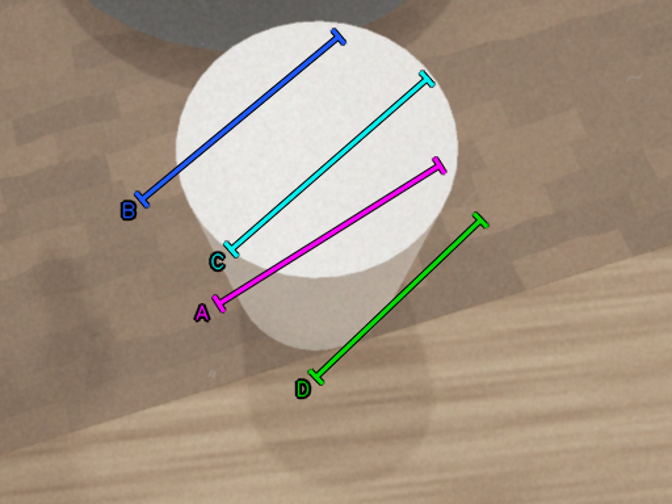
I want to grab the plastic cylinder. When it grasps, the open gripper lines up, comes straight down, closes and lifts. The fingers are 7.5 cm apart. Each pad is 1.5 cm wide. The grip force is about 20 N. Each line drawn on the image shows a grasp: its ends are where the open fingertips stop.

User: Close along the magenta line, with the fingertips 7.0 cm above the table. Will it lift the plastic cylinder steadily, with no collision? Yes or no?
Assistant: Yes
